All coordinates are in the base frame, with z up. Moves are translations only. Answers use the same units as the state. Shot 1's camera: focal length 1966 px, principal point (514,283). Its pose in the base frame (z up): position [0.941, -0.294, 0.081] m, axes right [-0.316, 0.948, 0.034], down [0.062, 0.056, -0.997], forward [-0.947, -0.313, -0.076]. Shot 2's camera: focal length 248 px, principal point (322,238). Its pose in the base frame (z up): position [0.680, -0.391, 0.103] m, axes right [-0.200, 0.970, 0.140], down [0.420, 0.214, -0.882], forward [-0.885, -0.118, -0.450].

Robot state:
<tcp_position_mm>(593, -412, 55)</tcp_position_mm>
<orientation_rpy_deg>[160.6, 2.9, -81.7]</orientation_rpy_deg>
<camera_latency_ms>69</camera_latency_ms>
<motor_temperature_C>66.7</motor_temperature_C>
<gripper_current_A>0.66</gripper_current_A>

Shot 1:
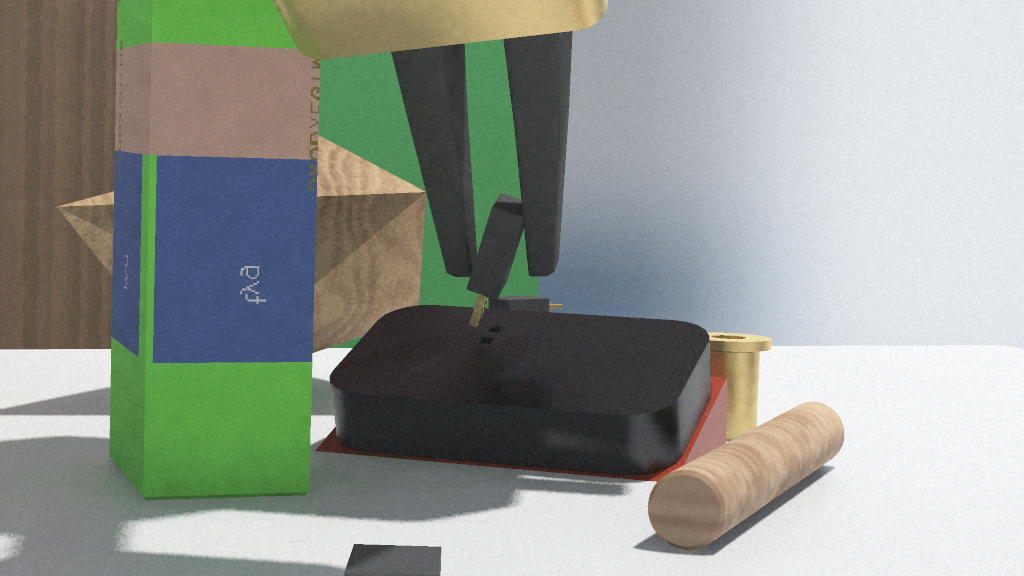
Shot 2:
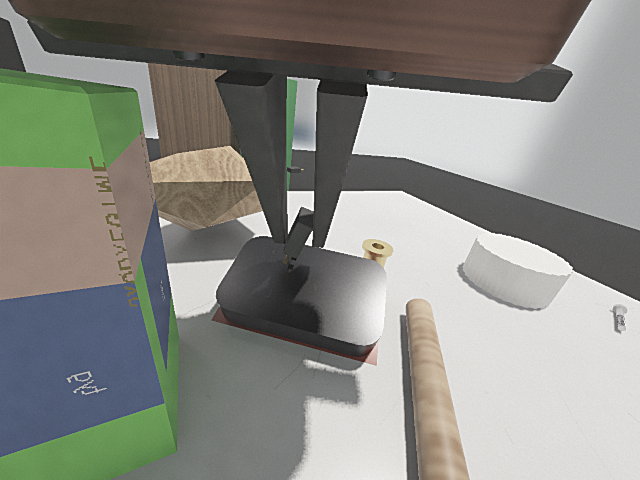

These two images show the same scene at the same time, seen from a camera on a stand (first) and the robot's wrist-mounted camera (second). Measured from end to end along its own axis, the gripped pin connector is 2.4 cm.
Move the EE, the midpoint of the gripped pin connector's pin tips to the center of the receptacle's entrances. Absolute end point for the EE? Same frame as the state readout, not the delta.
(591, -410, 52)
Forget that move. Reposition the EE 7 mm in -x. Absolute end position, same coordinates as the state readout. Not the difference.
(586, -412, 55)
